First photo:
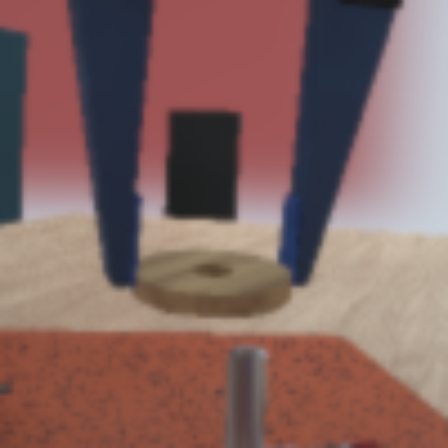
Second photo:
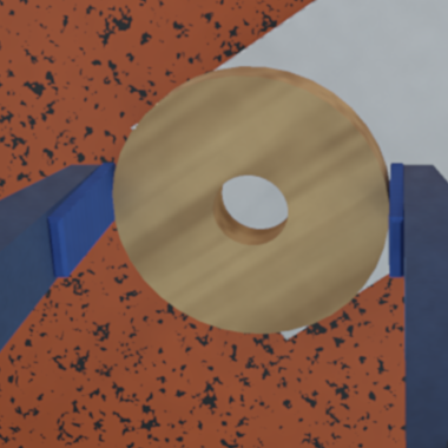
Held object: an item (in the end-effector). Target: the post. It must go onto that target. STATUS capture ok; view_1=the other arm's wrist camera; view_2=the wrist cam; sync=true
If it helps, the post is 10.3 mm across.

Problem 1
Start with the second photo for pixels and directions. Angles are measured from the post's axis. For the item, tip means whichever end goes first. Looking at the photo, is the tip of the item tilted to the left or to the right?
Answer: To the right.
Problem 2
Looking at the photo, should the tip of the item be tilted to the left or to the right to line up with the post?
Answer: To the left.
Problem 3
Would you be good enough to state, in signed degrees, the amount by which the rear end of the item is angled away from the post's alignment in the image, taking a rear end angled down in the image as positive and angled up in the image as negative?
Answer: +9°
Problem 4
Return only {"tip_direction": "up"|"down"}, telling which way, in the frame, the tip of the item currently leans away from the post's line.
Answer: {"tip_direction": "up"}
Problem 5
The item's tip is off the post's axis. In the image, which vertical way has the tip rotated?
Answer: Up
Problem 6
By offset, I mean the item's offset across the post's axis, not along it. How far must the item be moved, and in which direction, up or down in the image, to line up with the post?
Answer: 4 mm down
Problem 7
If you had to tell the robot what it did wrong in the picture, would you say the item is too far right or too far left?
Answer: I'd say it's too far left.
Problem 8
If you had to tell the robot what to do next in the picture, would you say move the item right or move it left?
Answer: I'd say move it right.
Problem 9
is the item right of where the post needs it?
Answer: no
